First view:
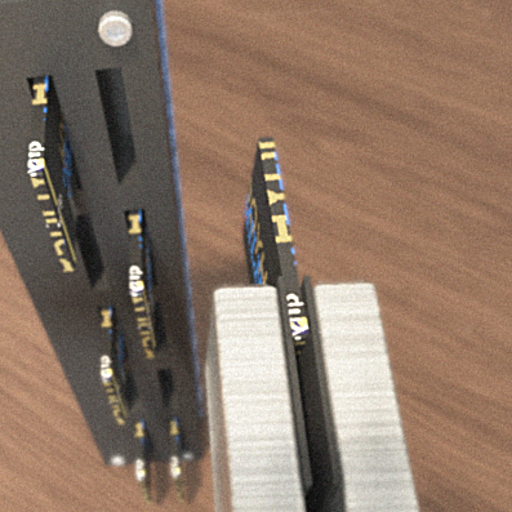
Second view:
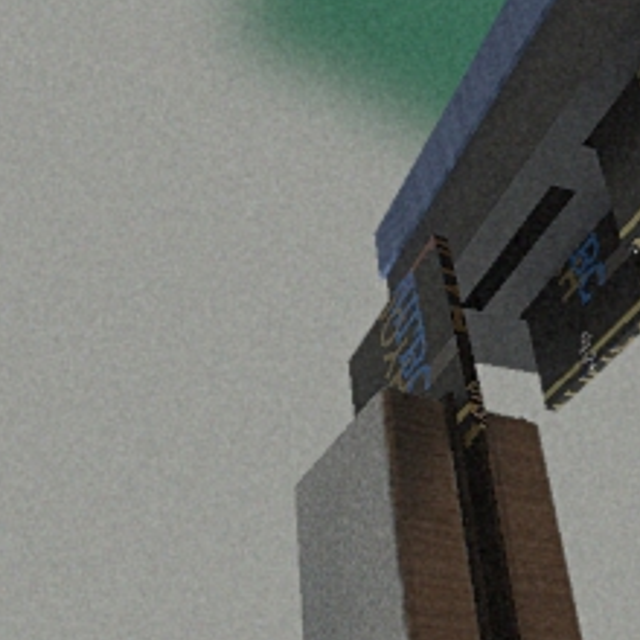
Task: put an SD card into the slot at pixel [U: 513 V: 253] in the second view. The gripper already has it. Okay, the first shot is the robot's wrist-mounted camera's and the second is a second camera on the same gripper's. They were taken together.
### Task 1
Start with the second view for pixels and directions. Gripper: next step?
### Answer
Tilt the SD card's back end 7° farther from the camera, pivoting on its leading end. Twist it 5° counterclockwise, as seen from its back end. Move the SD card 18 mm right and 13 mm farther from the camera. Then slide it straight in.
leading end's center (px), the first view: (255, 186)
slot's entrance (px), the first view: (119, 132)
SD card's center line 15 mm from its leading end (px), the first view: (269, 269)
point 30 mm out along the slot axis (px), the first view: (121, 276)
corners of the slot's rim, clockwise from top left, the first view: (94, 70), (121, 67), (140, 184), (118, 186)
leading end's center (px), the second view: (394, 303)
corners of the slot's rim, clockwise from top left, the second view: (551, 184), (577, 191), (481, 311), (459, 307)
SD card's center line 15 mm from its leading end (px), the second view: (406, 382)
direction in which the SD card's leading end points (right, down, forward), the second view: [-0.02, -0.83, 0.56]
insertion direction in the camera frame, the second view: [-0.03, -0.89, 0.45]
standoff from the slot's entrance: 15 mm
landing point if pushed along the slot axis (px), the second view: (383, 225)
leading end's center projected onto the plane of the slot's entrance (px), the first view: (247, 119)

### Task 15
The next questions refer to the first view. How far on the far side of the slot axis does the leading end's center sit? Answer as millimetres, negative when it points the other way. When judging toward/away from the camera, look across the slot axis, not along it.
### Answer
0
